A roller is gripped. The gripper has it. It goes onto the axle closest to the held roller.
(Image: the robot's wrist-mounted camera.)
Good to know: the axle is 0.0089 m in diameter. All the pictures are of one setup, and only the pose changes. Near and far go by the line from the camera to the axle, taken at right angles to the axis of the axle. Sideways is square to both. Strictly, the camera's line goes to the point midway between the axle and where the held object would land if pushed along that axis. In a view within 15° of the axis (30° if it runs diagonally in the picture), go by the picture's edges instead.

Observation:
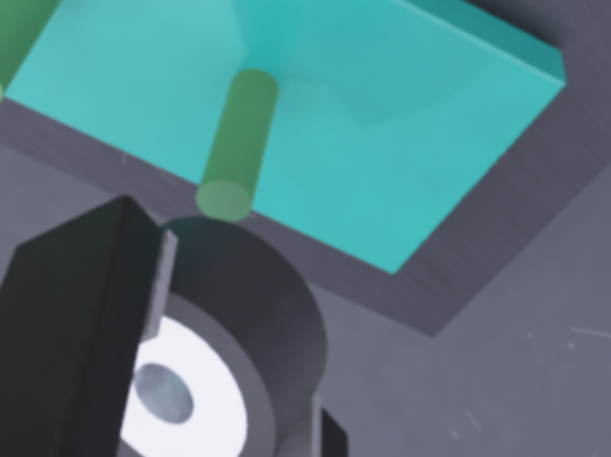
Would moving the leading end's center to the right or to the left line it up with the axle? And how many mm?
4.6 mm left

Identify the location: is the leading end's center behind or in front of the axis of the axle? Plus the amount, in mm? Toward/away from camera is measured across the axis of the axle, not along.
2.1 mm behind

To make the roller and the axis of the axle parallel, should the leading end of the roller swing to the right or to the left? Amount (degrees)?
20° left
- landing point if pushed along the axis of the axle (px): [250, 217]

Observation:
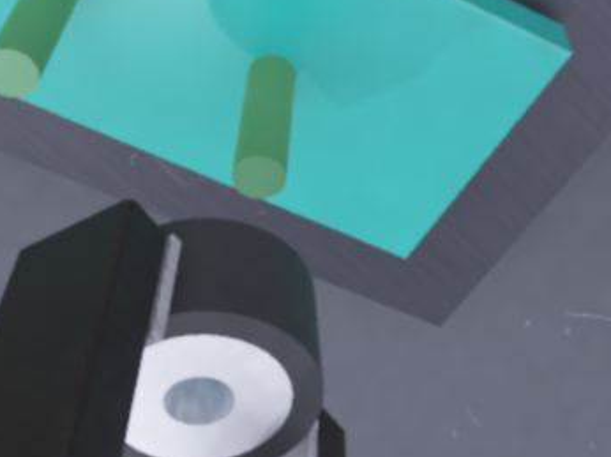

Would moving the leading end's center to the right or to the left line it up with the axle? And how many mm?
5.6 mm right

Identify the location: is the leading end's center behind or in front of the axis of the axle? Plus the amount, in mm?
4.3 mm behind

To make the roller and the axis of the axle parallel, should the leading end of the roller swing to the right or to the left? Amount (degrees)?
6° right
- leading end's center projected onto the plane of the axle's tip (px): [221, 193]

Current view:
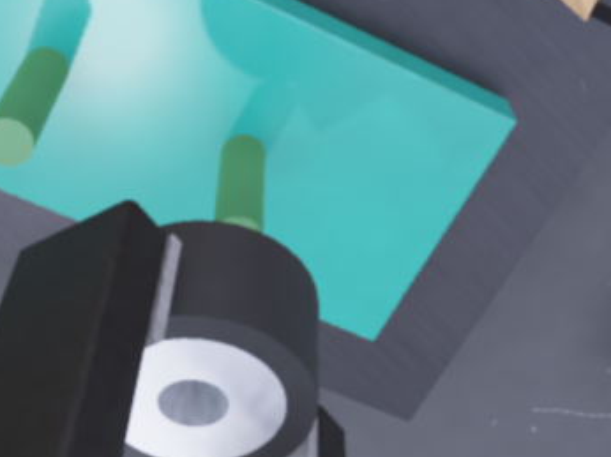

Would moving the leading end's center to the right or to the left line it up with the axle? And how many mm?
3.7 mm right

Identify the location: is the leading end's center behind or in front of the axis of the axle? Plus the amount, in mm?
8.8 mm in front

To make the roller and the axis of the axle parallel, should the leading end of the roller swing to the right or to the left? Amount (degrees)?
2° left
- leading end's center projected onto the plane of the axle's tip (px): [219, 193]

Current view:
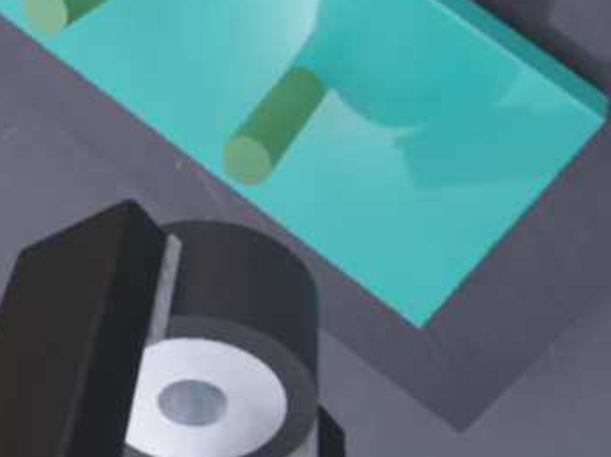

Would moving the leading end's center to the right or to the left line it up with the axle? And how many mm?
7.6 mm left

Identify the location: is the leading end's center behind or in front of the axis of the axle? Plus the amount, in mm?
5.3 mm behind

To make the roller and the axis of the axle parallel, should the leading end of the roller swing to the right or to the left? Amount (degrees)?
21° right
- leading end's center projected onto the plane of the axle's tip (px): [267, 210]

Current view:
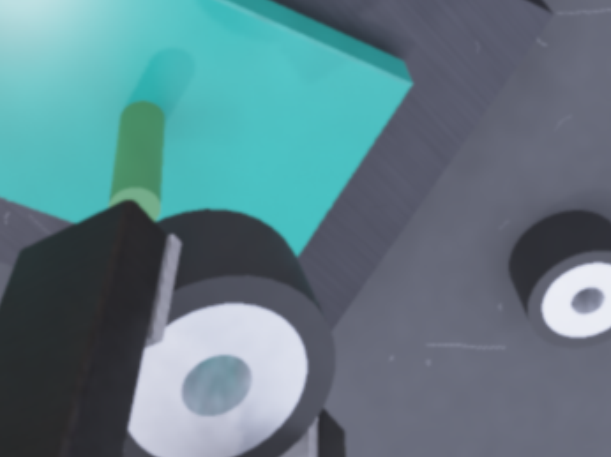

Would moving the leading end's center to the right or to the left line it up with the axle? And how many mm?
9.9 mm left

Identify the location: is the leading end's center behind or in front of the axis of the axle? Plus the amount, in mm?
7.1 mm in front

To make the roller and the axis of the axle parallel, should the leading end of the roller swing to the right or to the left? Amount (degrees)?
9° right
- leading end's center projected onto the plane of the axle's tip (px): [194, 174]

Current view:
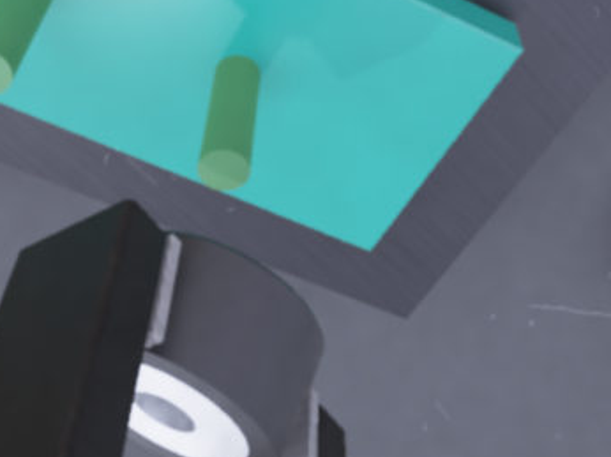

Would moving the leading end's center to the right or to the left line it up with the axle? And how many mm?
2.4 mm left

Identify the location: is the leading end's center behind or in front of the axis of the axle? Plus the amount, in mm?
2.0 mm in front

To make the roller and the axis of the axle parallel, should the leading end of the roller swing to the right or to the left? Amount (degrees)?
20° left
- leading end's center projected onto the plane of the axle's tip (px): [239, 163]

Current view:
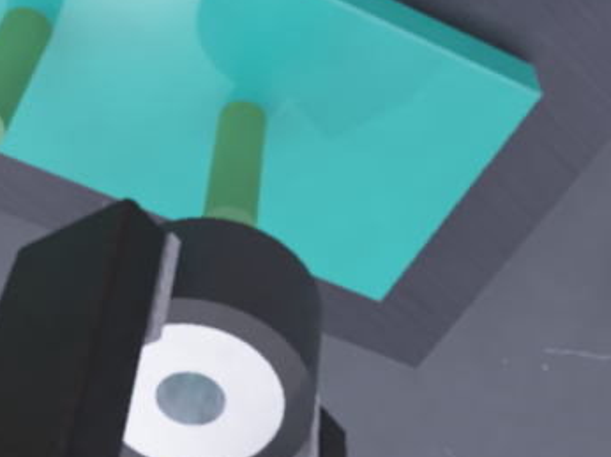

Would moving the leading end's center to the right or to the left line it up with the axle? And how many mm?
0.9 mm right

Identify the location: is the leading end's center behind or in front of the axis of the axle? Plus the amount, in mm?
1.1 mm in front

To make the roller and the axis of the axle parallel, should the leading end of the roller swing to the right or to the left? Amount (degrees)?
4° left
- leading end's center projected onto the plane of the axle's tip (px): [223, 222]
